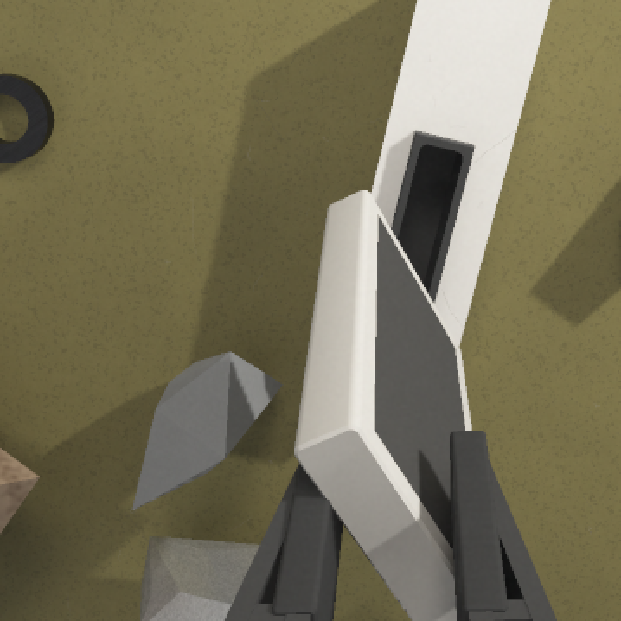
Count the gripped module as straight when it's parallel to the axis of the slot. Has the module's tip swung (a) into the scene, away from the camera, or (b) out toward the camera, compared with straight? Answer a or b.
b
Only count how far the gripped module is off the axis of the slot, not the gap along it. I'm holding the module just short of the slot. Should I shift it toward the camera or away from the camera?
I should shift it toward the camera.
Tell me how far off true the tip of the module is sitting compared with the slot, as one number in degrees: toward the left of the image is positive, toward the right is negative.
2°
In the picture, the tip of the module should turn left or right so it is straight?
right
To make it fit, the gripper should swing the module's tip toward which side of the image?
Right
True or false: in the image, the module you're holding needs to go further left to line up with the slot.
False
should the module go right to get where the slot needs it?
yes
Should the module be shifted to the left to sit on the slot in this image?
No
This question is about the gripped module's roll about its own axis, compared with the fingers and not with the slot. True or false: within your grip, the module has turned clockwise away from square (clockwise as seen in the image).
False
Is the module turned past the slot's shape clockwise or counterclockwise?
counterclockwise
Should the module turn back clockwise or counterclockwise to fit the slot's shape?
clockwise
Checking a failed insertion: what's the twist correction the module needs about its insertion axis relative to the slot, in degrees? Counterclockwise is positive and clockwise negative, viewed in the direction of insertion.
-40°
